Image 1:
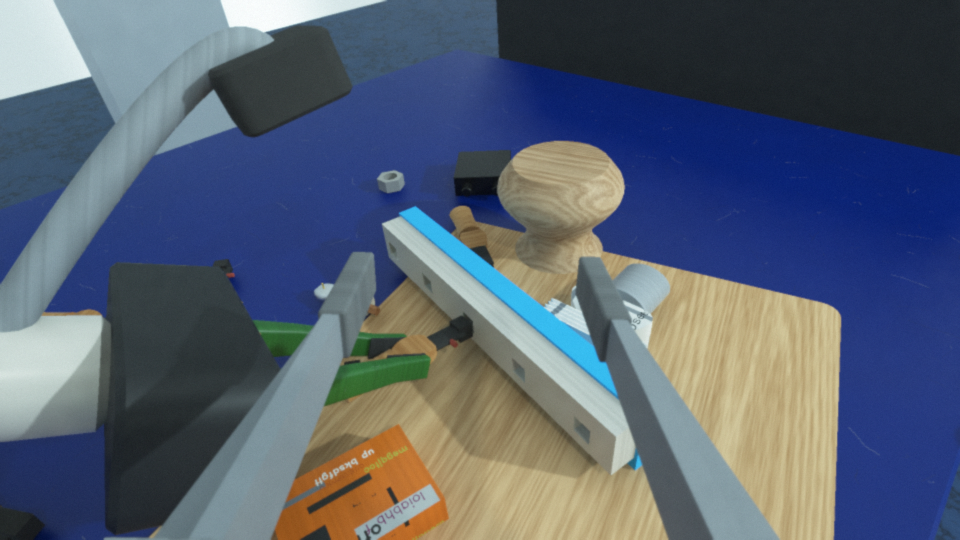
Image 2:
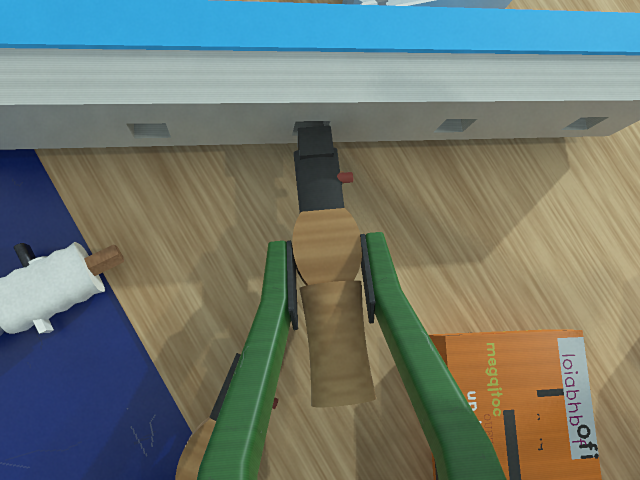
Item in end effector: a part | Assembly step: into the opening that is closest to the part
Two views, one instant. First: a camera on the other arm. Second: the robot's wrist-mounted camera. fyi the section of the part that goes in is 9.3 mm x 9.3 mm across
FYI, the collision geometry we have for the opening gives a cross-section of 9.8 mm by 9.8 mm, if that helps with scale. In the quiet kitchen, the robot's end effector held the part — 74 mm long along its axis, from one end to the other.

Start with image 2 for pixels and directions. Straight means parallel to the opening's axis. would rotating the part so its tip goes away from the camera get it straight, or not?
no
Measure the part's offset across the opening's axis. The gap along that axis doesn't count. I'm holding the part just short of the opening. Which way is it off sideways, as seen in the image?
Right.
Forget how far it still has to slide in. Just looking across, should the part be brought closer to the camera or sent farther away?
closer
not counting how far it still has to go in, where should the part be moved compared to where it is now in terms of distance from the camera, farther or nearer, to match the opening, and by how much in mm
nearer, 1.2 mm
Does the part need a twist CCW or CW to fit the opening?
It needs a 6° twist CW.
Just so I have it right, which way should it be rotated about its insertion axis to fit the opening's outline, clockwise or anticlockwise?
Clockwise
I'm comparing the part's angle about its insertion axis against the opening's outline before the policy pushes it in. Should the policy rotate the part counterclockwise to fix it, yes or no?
No.
